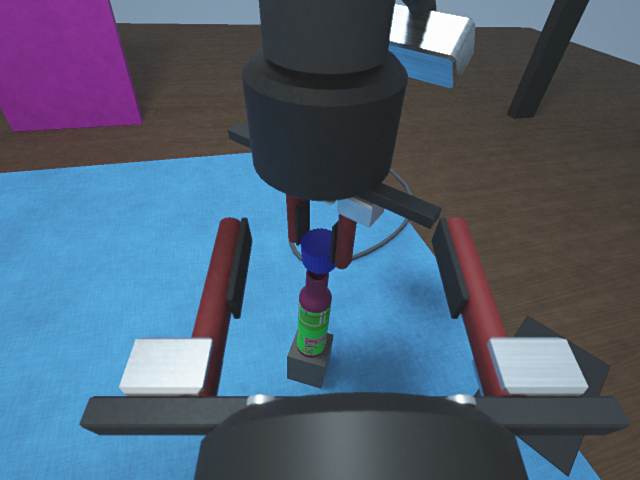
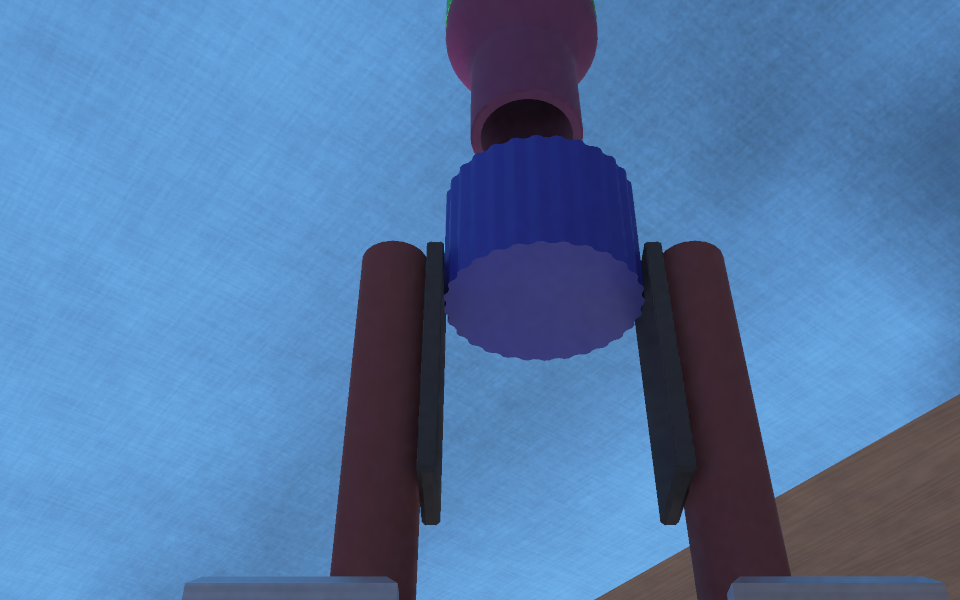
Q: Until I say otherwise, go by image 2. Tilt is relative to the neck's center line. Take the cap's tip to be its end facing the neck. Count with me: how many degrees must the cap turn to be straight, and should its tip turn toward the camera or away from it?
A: 8 degrees, away from the camera.
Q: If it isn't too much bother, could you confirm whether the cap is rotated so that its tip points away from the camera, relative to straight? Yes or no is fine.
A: No
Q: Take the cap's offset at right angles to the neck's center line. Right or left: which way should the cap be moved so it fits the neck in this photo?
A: left
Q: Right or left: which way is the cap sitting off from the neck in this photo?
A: right
